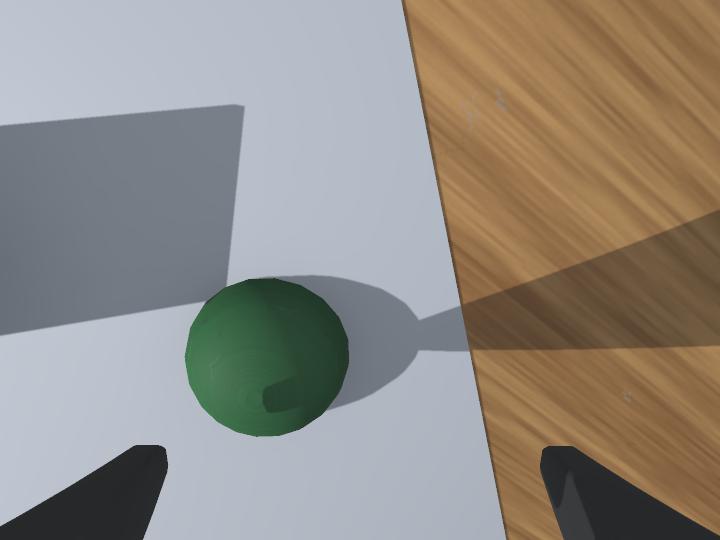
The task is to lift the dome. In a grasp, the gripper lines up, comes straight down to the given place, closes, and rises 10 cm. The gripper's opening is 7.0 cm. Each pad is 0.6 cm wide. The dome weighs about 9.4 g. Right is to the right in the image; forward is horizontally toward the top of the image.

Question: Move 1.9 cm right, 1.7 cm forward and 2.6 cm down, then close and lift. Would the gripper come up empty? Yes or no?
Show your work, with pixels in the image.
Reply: Open fingertips: (284, 314) and (594, 315)
Their height above the table: 0.7 cm
Way in: a finger hits the dome at (260, 342).
Answer: Yes

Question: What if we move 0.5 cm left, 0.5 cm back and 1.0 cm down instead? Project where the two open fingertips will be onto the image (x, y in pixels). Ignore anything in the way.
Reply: (163, 445) and (497, 445)

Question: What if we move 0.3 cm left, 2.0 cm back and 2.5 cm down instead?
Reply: (202, 454) and (483, 454)
